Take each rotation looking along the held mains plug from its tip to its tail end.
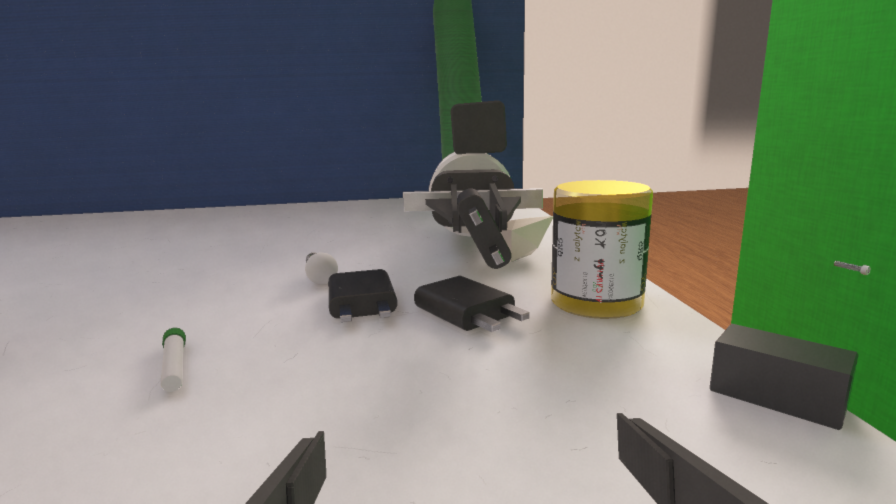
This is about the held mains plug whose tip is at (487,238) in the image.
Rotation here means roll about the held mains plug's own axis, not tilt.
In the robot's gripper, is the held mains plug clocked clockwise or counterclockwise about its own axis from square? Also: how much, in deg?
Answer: Counterclockwise, 27°
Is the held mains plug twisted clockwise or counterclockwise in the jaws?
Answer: Counterclockwise
